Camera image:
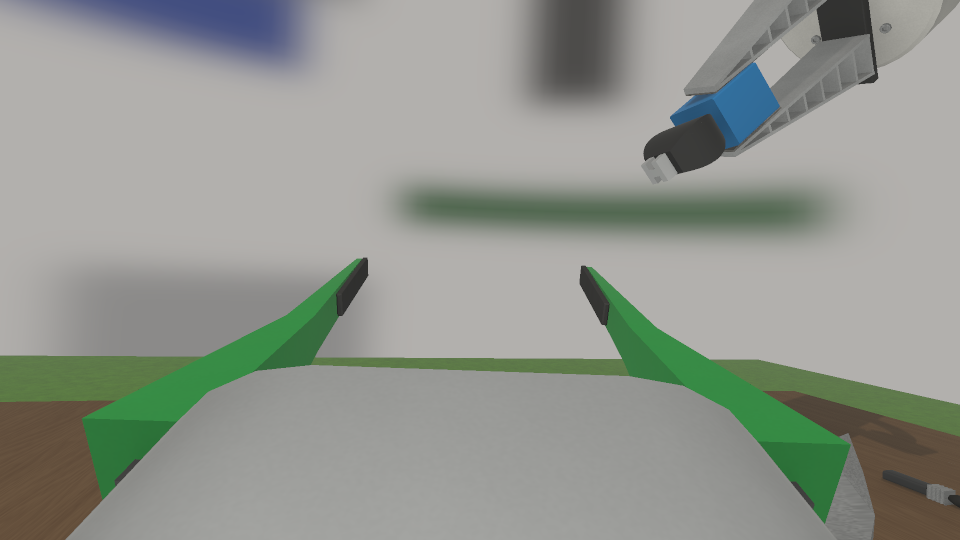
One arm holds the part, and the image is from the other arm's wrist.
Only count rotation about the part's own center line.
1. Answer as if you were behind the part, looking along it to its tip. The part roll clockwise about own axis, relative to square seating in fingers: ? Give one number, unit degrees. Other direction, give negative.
16

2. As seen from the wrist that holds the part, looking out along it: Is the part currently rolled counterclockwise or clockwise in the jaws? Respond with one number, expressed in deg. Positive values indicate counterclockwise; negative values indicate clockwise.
-16
